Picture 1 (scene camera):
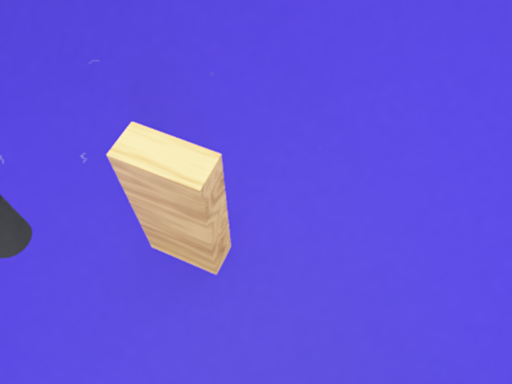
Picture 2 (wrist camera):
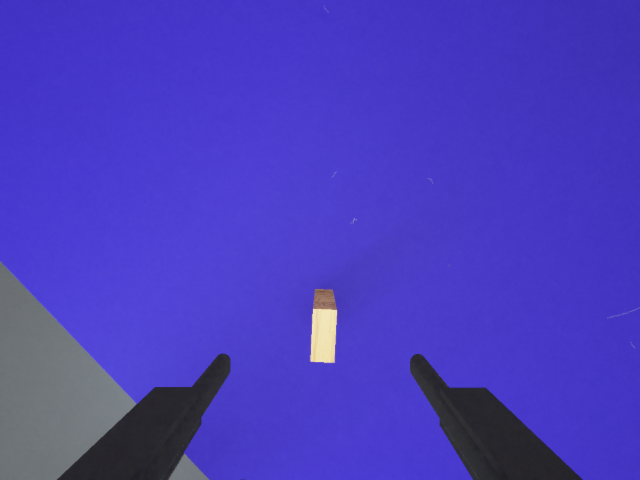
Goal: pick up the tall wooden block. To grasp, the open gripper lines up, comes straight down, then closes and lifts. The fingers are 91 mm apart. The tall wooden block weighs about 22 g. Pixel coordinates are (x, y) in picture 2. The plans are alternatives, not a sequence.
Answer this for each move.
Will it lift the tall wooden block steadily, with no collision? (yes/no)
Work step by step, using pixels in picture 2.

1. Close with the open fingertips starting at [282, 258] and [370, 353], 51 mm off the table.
Way in: clear.
The fingers overlap it by 21 mm from their tips.
They only catch its edge, so the first finger pushes it aside.
Answer: no

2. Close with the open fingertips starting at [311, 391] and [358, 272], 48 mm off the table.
Way in: clear.
The fingers overlap it by 24 mm from their tips.
They meet a corner or a slope.
That's too steep for friction to hold.
Answer: no

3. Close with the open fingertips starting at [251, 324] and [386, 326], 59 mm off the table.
Way in: clear.
The fingers overlap it by 13 mm from their tips.
Width at the pads: 15 mm
Once gripped, the pads press on it head-on.
Weight: about 22 g
Center of mass: [323, 320], 3 mm horizontally from the middle of where it's gripped
The pads can hold that.
Answer: yes

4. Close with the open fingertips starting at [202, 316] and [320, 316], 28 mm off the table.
Way in: a finger hits the tall wooden block at [325, 342].
Answer: no

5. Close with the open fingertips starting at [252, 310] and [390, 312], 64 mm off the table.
Way in: clear.
The fingers overlap it by 8 mm from their tips.
Width at the pads: 14 mm
Once gripped, the pads press on it head-on.
Weight: about 22 g
Center of mass: [323, 320], 14 mm horizontally from the middle of where it's gripped
The pads can hold that.
Answer: yes

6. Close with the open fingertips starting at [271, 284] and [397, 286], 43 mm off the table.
Way in: clear.
Between the pads: nothing. They close 4 mm to the side of it.
Answer: no

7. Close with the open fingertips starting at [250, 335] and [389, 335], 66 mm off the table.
Way in: clear.
The fingers overlap it by 7 mm from their tips.
Width at the pads: 15 mm
Once gripped, the pads press on it head-on.
Weight: about 22 g
Center of mass: [323, 320], 2 mm horizontally from the middle of where it's gripped
The pads can hold that.
Answer: yes

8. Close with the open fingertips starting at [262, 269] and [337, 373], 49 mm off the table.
Way in: clear.
The fingers overlap it by 24 mm from their tips.
They only catch its edge, so the first finger pushes it aside.
Answer: no
